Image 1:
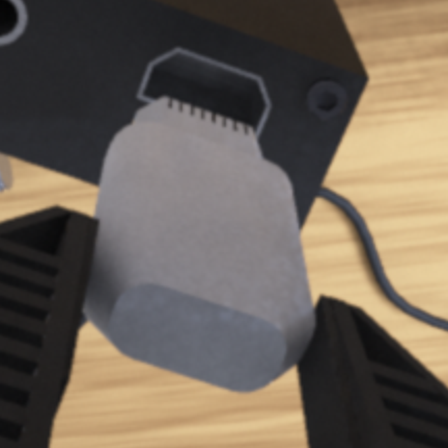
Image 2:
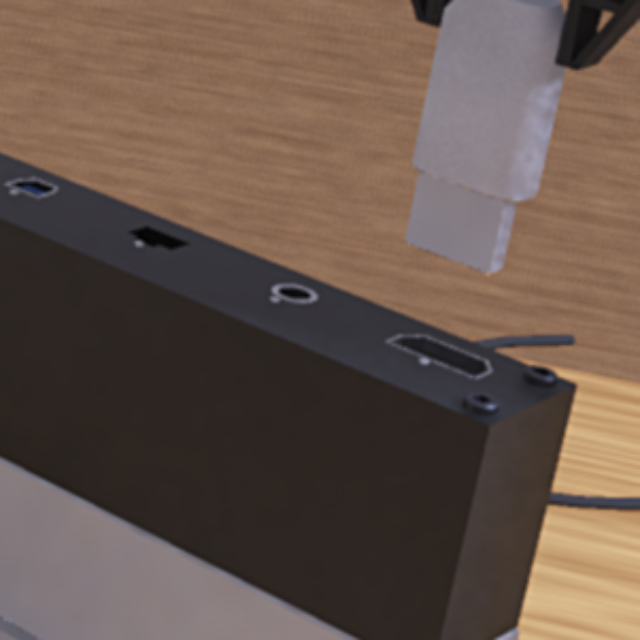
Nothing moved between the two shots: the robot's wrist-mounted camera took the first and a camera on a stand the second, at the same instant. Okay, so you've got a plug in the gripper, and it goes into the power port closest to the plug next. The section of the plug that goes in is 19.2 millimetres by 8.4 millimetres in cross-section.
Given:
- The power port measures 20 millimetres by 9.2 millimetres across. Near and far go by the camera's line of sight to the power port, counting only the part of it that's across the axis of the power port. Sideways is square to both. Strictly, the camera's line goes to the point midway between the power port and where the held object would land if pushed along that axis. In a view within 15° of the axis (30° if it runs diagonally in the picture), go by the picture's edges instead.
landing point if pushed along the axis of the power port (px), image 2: (435,351)
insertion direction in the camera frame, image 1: [0.00, -0.33, 0.94]
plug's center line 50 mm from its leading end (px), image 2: (509,17)
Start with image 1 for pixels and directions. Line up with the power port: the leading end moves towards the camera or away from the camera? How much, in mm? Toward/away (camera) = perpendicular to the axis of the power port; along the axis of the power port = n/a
away, 1 mm
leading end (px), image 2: (457,254)
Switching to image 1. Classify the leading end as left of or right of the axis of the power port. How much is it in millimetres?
left, 2 mm
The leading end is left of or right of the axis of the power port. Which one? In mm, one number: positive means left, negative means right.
2
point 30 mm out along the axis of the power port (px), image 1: (209,162)
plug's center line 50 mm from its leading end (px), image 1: (197,314)
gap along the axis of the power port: 22 mm
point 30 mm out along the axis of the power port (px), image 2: (473,218)
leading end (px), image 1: (197,136)
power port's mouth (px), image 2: (443,354)
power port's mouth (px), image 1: (208,90)
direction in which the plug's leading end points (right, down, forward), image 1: [0.00, -0.33, 0.94]
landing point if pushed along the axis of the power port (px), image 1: (198,87)
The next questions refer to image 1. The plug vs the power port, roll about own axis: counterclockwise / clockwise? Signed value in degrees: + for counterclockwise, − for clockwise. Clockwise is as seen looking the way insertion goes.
0
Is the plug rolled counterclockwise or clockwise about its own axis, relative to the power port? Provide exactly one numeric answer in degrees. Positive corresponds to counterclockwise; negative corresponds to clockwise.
0
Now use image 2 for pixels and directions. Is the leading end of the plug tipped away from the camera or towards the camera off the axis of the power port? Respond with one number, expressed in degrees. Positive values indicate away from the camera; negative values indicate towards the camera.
0
